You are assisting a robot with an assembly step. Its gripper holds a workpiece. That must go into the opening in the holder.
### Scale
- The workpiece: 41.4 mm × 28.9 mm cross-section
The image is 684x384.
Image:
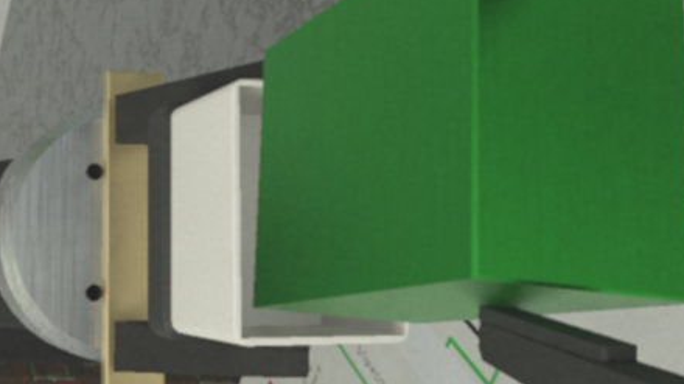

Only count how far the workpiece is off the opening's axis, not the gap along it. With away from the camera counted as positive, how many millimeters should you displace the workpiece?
2.0 mm

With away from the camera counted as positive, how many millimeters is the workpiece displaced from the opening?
-2.0 mm

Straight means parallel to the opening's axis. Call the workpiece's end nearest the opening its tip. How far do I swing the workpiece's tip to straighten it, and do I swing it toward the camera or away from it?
3°, away from the camera

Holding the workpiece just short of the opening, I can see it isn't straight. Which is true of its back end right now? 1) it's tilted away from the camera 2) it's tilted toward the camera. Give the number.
1

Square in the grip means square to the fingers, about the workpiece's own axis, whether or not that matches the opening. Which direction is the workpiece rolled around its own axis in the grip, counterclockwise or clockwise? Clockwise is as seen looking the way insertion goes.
Clockwise

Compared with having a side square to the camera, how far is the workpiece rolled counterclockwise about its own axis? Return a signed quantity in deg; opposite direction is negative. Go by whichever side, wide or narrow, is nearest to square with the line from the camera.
-23

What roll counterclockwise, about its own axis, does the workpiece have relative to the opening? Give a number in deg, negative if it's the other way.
-6

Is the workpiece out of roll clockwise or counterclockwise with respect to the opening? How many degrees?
Clockwise, 6°

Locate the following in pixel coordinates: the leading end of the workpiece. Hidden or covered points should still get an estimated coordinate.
(340, 187)

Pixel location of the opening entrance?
(322, 211)

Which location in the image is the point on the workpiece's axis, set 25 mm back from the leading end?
(422, 159)

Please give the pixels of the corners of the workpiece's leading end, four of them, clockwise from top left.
(265, 54), (418, 79), (415, 320), (254, 305)

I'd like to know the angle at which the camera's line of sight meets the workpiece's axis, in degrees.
29°

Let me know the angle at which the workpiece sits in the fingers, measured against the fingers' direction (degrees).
13°

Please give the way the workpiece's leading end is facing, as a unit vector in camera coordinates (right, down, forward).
[-0.30, 0.20, 0.93]

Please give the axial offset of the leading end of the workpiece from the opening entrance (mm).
12.3 mm

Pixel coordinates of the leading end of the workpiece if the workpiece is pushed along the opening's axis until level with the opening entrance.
(309, 191)
